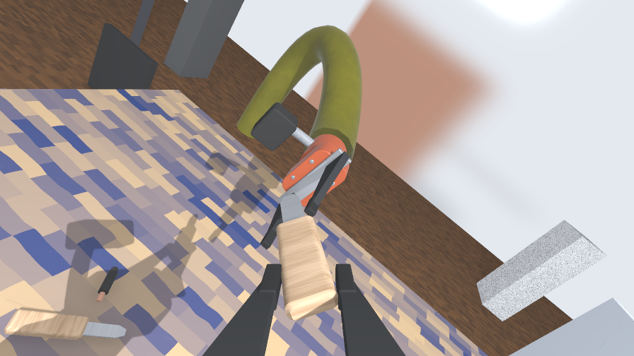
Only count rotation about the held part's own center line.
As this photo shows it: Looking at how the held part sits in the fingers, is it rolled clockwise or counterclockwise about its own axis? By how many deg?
counterclockwise, 14°

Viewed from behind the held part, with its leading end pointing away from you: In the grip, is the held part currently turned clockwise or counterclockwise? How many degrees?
counterclockwise, 14°
